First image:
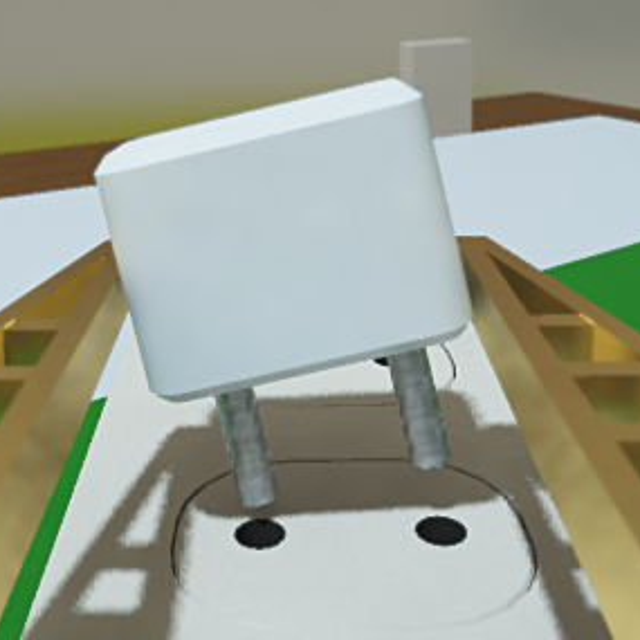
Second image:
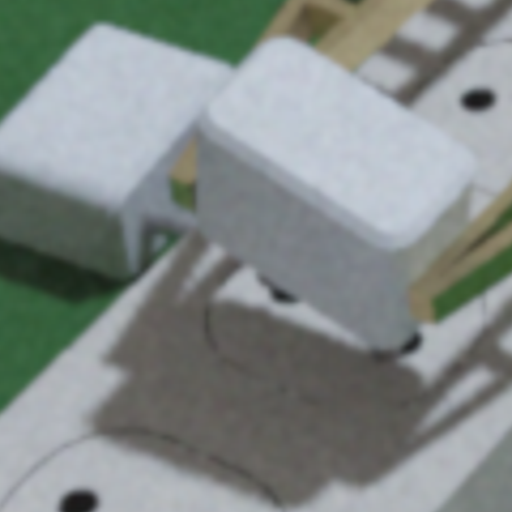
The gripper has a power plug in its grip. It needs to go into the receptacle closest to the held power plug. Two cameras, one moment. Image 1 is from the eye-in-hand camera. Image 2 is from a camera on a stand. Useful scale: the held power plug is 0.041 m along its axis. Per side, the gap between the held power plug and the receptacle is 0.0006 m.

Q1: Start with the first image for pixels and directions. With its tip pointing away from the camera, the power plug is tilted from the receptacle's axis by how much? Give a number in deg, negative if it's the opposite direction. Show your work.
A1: If it were straight, the power plug would be seen about 60° from end-on
It's seen about 65° from end-on
Its top leans 65 - 60 = 5° further from the camera, so its tip points nearer to the camera
Answer: -5
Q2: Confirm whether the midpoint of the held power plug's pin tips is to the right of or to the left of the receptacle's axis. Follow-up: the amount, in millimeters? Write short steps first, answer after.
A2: Tip at (346, 481), receptacle at (350, 532)
Gap along the axis ≈ 3.7 mm
Pushed straight in, it lands at (346, 512)
Its miss has a component of 4.1 px to the left
Scale that way ≈ 9.4 px/mm
Offset = 4.1 / 9.4 = 0.4 mm
Answer: 0.4 mm left
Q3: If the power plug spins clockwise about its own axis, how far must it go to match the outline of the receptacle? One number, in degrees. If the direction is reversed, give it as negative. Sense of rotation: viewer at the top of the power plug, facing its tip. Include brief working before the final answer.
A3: Across its tip, its midline runs from (242, 504) to (451, 457)
Matched to the receptacle, that would run from (242, 505) to (451, 456)
So it's rolled about 1° clockwise
Answer: -1
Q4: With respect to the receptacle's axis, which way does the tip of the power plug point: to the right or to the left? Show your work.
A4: Tip at (346, 481)
30 mm back along its center line: (280, 213)
If it were straight, that would be at (345, 211)
The difference has a component of 65.4 px to the left
At about 9.55 px/mm, that's 65.4 / 9.55 = 6.8 mm
Its top leans asin(6.8 / 30) = 13° that way, so its tip points to the right
Answer: right
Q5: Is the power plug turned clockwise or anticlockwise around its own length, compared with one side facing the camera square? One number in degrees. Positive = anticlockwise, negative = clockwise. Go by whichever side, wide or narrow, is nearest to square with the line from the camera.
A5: -4
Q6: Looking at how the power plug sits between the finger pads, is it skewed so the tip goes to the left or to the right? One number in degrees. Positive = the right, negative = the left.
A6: 13
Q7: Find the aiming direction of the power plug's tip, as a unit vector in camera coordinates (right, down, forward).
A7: [0.24, 0.97, 0.06]
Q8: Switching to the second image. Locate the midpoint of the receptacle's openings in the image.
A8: (345, 316)
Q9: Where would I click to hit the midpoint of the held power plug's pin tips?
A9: (327, 314)
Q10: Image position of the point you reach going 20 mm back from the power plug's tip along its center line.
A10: (332, 228)
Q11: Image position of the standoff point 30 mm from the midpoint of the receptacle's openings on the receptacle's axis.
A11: (323, 152)
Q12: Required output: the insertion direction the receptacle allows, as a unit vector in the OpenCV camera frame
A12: [0.01, 0.82, 0.57]
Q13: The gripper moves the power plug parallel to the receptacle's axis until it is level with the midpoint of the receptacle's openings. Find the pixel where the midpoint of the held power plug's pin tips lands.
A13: (330, 333)
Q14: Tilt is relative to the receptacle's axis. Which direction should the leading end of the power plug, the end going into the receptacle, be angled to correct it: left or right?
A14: right
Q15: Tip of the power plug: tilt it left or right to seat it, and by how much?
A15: Right by 6°
